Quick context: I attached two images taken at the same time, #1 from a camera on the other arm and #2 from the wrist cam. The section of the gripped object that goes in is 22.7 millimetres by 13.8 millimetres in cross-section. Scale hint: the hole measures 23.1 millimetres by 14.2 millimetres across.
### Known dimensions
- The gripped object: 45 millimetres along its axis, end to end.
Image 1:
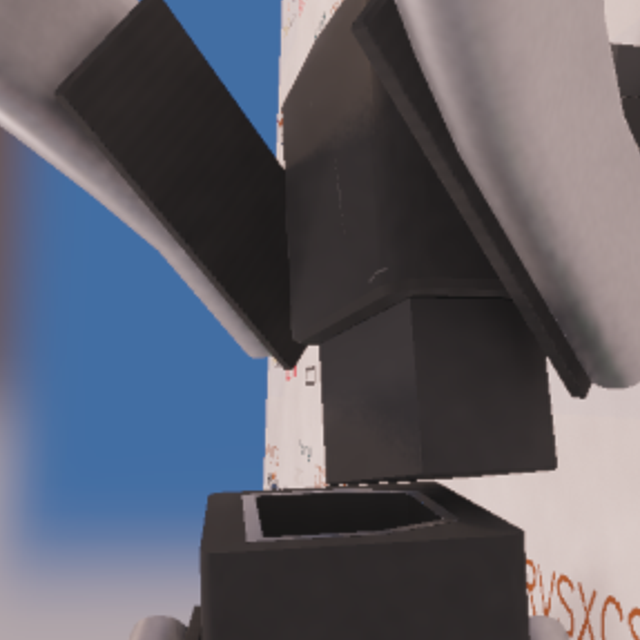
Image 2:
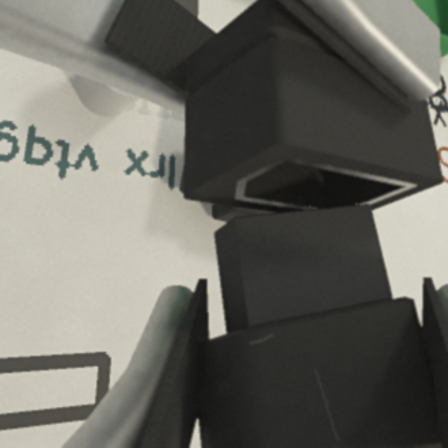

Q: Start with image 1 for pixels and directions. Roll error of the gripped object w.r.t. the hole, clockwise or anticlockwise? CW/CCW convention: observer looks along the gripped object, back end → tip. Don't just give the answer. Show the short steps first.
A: Across its tip, its midline runs from (368, 482) to (511, 474)
Matched to the hole, that would run from (364, 482) to (518, 473)
So it's rolled about 13° anticlockwise
Answer: Anticlockwise
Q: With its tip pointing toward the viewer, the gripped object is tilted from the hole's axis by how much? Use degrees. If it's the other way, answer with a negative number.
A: 8
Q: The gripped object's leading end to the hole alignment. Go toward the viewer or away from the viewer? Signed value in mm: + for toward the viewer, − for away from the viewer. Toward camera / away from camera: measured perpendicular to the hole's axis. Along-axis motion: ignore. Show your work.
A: Image 1: tip at (441, 478), hole at (341, 509)
Image 2: tip at (286, 221), hole at (317, 189)
Let g be the gap along the axis, d the offset away from image 1's camera, and s the offset to the right in image 1
s ≈ 8.7 mm
In image 1 it looks 2.4 mm out along the axis: 0.99 g + 0.15 d - 0.01 s = 2.4
In image 2 it looks -5.2 mm across the axis (right is positive): 0.61 d - 0.79 s = -5.2
Solving: g = 2.1 mm, d = 2.7 mm
Answer: 2.7
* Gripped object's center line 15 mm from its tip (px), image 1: (428, 310)
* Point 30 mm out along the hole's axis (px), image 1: (329, 162)
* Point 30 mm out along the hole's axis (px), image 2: (341, 435)
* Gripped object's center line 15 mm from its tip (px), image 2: (305, 327)
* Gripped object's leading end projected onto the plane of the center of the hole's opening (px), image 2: (285, 208)
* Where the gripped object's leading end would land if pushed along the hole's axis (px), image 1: (442, 502)
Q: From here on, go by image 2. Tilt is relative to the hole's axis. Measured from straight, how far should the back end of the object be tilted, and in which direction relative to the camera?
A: 5°, toward the camera
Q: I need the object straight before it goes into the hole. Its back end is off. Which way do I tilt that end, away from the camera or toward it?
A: Toward the camera.
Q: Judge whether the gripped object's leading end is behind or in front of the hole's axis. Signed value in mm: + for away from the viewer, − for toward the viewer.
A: 7.7
